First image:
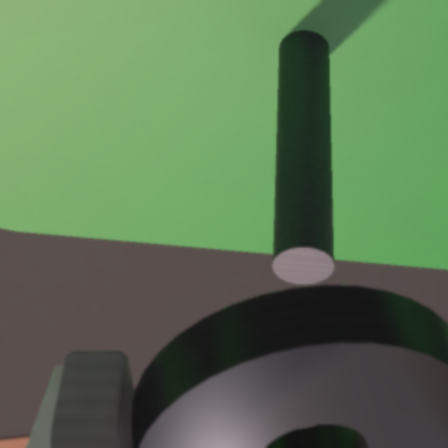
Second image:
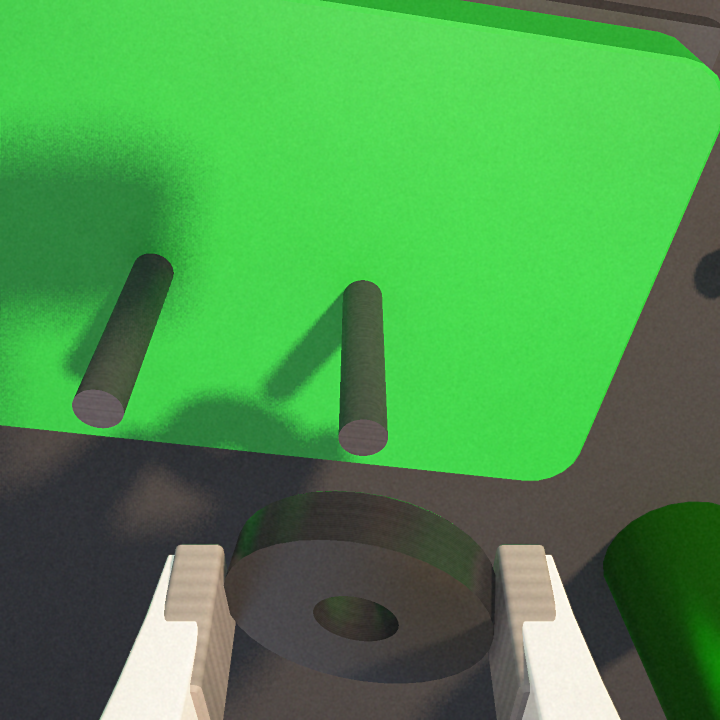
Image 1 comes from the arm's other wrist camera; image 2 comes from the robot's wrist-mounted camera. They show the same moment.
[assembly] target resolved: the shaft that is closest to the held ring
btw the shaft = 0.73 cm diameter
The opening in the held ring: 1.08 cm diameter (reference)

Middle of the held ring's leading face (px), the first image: (301, 397)
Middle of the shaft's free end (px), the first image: (303, 266)
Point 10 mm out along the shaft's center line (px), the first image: (303, 340)
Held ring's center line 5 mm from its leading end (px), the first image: (309, 439)
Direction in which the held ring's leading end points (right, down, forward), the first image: [-0.16, -0.62, 0.77]
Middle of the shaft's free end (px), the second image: (363, 438)
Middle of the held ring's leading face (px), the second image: (364, 570)
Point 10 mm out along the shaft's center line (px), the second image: (363, 488)
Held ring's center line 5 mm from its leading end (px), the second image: (358, 604)
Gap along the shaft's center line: 19.8 mm
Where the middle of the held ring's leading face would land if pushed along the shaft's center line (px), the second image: (363, 462)
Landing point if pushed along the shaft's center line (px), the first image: (302, 240)

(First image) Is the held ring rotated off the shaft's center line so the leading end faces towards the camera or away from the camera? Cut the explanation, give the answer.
Away

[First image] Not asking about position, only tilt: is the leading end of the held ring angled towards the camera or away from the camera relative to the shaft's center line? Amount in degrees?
Away, 6°

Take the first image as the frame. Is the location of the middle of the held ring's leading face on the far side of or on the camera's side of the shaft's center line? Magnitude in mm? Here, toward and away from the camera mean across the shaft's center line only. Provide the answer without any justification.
Camera's side, 5.0 mm

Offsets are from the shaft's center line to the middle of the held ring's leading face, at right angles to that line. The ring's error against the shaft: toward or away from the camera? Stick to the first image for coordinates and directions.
Toward

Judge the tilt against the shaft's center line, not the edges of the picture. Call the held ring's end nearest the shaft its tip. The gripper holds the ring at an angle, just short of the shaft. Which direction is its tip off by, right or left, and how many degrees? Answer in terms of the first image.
Left, 9 degrees
